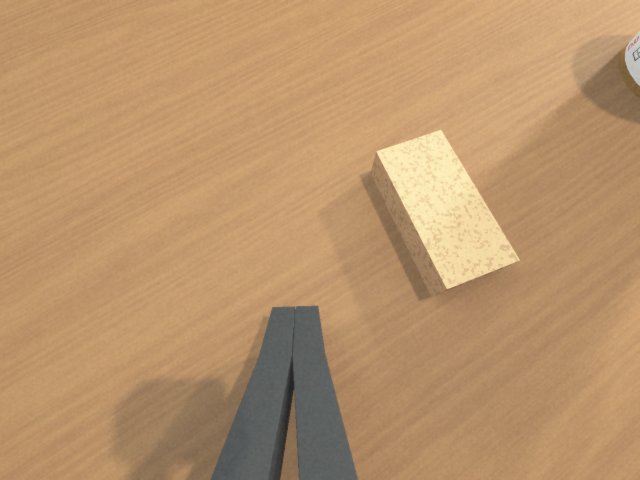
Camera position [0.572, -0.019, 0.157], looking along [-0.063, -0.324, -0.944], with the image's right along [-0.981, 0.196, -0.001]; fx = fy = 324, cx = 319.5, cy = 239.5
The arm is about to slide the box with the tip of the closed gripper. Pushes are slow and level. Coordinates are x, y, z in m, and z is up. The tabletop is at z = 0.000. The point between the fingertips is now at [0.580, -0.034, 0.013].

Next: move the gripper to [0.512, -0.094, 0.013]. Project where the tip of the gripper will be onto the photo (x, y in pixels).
[407, 176]

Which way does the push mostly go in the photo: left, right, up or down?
up

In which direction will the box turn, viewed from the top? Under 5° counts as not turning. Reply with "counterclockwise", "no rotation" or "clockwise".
clockwise
